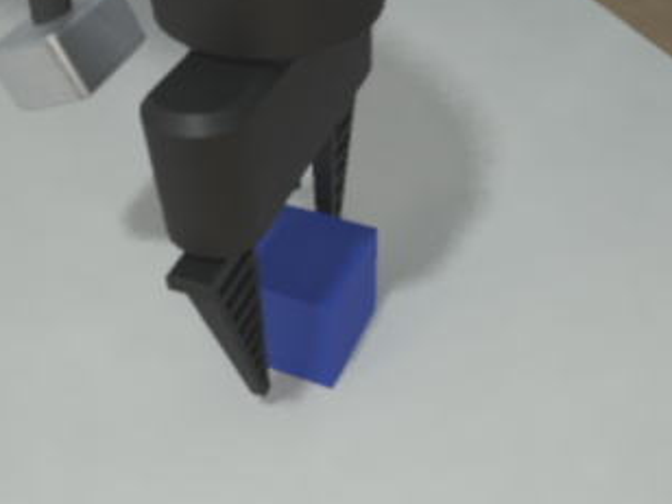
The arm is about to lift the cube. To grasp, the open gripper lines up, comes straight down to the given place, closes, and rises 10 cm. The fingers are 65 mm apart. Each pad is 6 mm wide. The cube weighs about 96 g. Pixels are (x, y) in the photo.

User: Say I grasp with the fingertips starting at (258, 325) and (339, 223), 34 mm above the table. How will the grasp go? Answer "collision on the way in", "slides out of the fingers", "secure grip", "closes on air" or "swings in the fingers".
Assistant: secure grip
